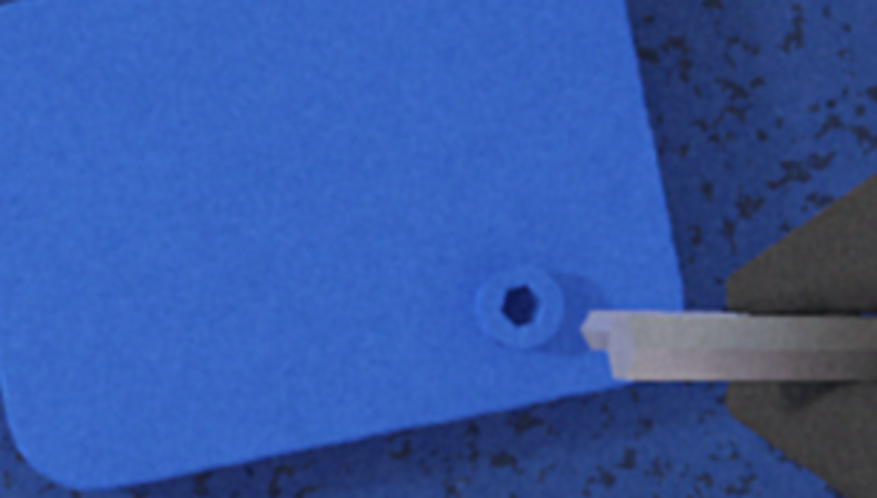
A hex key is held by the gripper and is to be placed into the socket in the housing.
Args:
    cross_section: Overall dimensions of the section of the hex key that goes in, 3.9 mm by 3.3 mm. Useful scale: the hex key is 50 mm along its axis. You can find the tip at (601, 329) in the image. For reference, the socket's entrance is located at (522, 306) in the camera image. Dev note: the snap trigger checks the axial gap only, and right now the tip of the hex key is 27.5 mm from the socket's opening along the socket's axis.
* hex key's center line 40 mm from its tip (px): (844, 344)
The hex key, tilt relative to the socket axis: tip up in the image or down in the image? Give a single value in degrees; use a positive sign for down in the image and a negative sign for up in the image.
-2
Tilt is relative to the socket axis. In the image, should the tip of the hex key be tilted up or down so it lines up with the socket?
down
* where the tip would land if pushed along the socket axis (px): (512, 334)
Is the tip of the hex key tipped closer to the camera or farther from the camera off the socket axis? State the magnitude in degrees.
closer, 1°
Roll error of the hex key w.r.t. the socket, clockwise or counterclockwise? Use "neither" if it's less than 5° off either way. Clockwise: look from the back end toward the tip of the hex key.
clockwise
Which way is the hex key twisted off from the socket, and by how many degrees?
Clockwise, 11°
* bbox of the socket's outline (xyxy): [502, 286, 542, 326]
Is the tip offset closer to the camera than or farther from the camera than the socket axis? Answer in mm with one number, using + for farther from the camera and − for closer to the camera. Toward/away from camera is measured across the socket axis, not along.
-1
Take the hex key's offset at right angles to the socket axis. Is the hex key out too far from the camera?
No
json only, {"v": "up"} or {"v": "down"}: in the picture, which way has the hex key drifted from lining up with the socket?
{"v": "down"}
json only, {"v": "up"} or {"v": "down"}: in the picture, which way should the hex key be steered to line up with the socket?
{"v": "up"}
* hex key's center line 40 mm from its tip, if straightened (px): (829, 317)
